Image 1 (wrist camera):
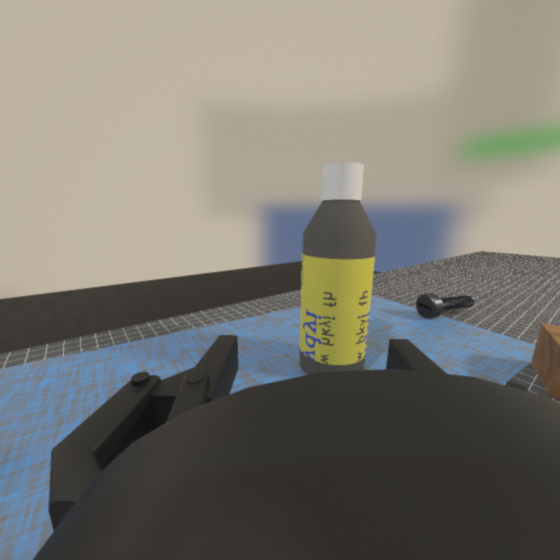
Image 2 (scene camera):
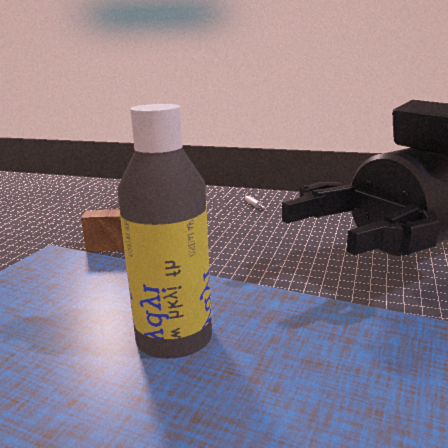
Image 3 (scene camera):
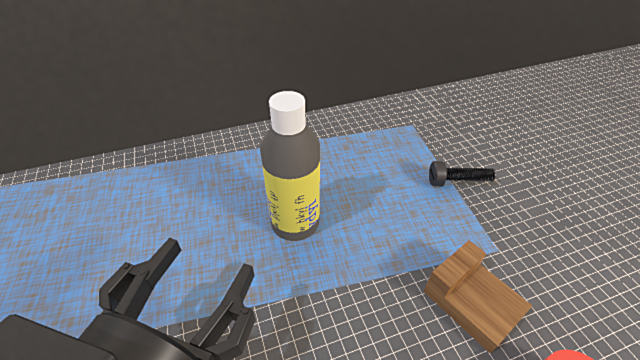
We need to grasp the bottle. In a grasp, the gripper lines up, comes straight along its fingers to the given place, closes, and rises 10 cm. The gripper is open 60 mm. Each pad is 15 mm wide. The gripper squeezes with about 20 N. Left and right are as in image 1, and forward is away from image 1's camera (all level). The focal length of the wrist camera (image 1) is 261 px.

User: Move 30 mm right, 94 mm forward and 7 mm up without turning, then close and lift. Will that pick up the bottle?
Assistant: Yes
